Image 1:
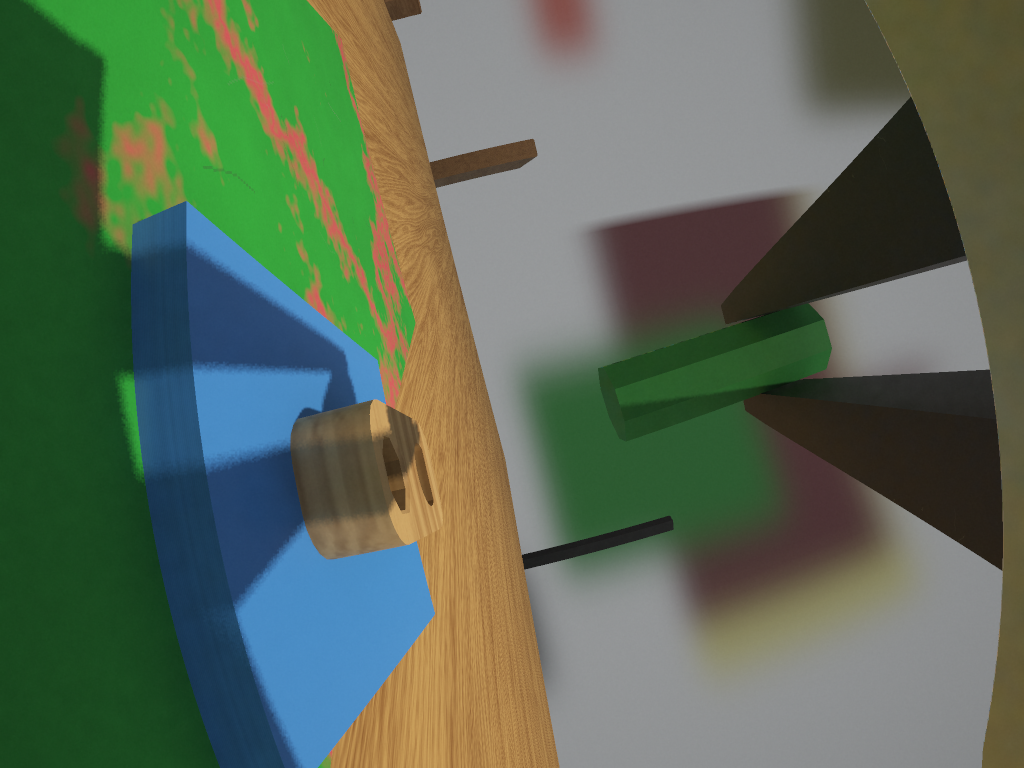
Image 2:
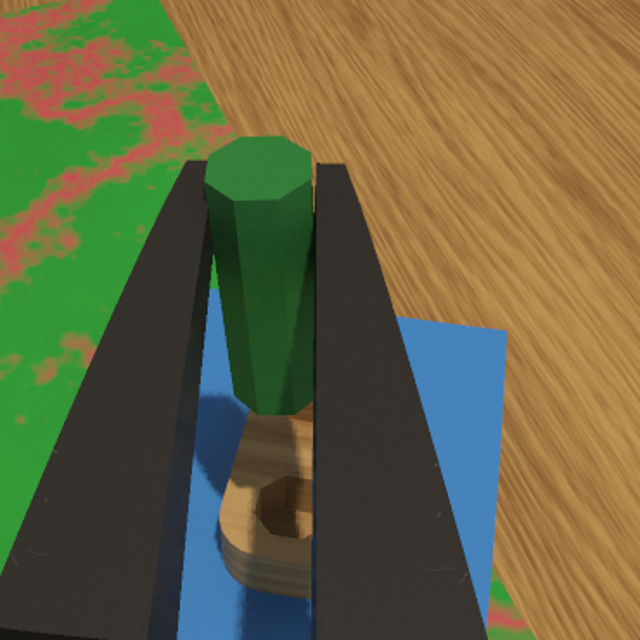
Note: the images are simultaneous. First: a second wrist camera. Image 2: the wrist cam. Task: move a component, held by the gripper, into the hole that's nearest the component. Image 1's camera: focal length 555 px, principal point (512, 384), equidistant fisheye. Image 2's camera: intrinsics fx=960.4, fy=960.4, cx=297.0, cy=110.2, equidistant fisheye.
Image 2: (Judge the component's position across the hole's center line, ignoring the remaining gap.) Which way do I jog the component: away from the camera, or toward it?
away
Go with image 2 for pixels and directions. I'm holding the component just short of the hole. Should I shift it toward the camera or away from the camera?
I should shift it away from the camera.
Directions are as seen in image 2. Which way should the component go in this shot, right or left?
It should go right.
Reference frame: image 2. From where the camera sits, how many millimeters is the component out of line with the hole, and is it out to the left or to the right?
3.3 mm, to the left
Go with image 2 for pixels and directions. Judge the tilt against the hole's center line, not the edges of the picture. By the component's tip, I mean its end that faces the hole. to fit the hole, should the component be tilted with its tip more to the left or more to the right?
left
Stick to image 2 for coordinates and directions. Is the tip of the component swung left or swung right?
It's swung right.
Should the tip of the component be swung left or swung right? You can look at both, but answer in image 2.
It should be swung left.
